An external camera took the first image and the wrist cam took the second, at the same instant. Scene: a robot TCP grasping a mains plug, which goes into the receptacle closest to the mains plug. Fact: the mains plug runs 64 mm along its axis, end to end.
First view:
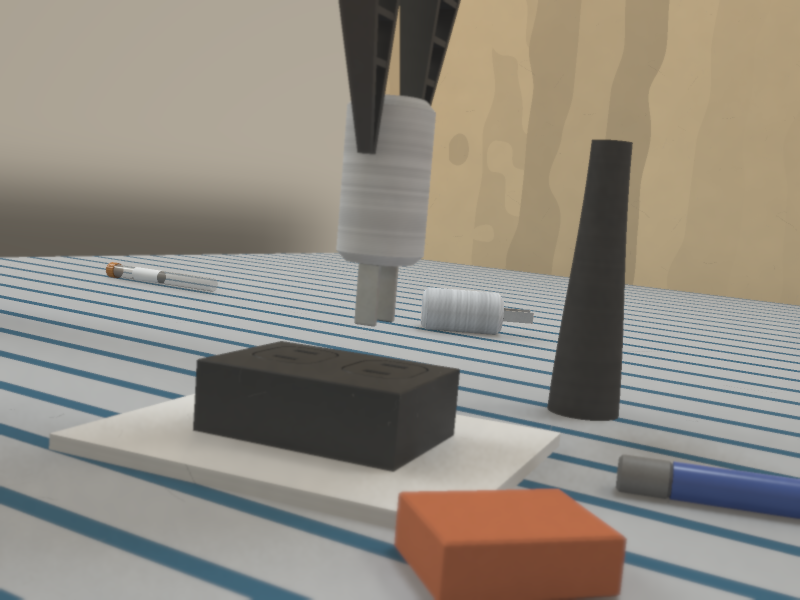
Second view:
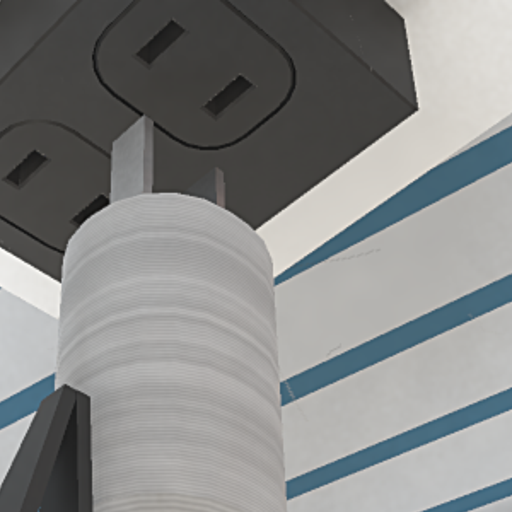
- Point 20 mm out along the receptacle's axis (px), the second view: (196, 174)

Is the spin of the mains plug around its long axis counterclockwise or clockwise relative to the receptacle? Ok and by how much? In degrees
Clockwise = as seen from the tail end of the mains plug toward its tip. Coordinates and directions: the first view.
0.0°
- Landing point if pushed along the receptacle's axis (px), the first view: (371, 366)

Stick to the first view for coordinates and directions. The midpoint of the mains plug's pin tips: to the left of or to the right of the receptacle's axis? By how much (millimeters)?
Left, 4.3 mm

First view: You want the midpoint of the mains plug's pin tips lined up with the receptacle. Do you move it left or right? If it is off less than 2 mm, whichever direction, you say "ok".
Right
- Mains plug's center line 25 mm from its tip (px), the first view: (381, 237)

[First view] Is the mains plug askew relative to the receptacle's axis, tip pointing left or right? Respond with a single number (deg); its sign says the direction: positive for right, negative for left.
0.0

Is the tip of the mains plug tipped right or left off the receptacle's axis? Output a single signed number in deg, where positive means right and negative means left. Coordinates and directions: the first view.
0.0
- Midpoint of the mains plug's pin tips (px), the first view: (374, 323)
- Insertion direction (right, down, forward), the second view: [0.00, -0.85, 0.53]

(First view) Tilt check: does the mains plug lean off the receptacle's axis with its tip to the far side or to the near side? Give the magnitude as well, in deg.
0.0°
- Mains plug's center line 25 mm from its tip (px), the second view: (168, 298)
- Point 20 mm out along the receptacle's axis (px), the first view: (391, 300)
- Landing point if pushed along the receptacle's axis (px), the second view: (169, 91)
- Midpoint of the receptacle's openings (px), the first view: (385, 369)
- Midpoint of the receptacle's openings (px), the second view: (195, 71)
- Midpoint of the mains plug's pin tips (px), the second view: (168, 155)

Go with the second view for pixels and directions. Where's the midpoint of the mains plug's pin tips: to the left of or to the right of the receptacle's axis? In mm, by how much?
Left, 3.6 mm

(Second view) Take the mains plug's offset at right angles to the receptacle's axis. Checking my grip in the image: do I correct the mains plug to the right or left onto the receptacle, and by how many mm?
Right, 3.6 mm
